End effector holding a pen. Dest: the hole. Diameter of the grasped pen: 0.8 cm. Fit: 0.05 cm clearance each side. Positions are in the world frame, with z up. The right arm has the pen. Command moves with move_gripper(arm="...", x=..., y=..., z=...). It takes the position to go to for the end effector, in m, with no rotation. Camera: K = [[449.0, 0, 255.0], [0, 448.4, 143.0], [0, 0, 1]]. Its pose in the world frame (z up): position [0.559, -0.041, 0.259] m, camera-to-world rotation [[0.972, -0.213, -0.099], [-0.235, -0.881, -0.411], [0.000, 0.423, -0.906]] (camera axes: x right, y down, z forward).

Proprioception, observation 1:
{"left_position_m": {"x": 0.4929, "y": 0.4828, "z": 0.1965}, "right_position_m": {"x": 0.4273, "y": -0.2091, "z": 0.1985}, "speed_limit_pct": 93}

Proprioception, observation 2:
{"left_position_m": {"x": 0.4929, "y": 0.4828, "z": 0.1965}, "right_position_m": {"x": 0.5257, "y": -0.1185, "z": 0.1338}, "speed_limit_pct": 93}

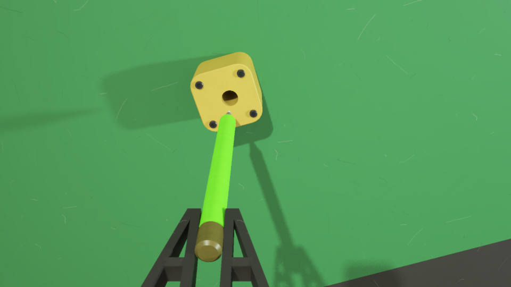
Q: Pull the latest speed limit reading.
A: 93%
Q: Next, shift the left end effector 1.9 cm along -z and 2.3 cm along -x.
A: move_gripper(arm="left", x=0.4699, y=0.4828, z=0.1775)
